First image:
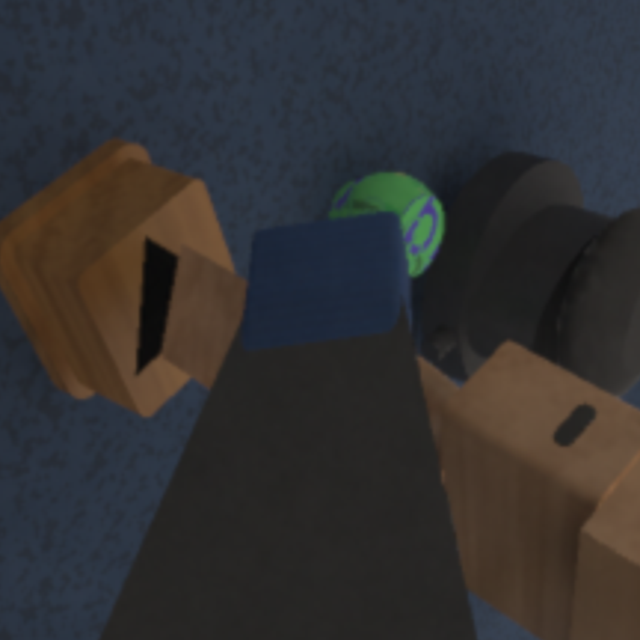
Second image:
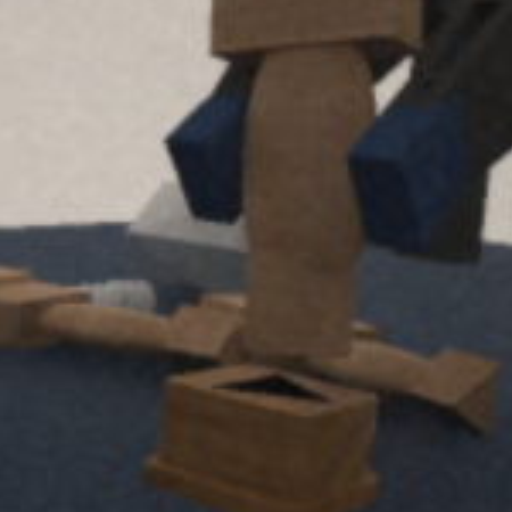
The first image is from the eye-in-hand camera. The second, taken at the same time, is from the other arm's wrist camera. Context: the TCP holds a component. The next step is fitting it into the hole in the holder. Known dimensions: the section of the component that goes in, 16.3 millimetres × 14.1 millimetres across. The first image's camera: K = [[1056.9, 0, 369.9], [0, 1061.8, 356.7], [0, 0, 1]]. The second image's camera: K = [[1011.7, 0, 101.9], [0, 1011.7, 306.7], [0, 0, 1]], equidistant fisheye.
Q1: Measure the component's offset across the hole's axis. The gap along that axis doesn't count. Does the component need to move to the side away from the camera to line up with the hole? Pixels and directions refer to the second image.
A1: Yes
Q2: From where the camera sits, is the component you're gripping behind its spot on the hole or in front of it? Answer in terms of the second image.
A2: In front
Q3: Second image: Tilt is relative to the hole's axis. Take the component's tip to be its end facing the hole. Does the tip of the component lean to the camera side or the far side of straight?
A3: It leans to the camera side, by 7.2°.
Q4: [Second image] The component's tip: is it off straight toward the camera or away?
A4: Toward, by 7.2°.
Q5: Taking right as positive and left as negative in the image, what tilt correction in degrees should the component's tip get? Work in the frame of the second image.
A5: -2.8°
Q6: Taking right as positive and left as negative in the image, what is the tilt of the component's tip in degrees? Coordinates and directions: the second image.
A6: 2.8°
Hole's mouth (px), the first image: (172, 301)
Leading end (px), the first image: (196, 294)
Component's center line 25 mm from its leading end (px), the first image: (335, 380)
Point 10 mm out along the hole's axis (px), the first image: (223, 323)
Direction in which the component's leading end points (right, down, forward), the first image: [-0.75, -0.44, 0.49]
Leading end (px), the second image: (297, 353)
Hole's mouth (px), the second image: (274, 387)
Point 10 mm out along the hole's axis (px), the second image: (281, 325)
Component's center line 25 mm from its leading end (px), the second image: (307, 190)
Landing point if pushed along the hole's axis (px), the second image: (292, 392)
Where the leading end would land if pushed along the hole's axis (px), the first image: (164, 281)
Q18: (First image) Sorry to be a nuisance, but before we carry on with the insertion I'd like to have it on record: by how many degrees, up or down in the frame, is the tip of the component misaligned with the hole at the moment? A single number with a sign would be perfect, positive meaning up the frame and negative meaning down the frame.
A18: +7.4°
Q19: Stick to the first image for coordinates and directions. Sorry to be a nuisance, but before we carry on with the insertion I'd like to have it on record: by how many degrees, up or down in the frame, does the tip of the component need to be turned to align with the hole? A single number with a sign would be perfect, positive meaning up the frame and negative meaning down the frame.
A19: -7.4°
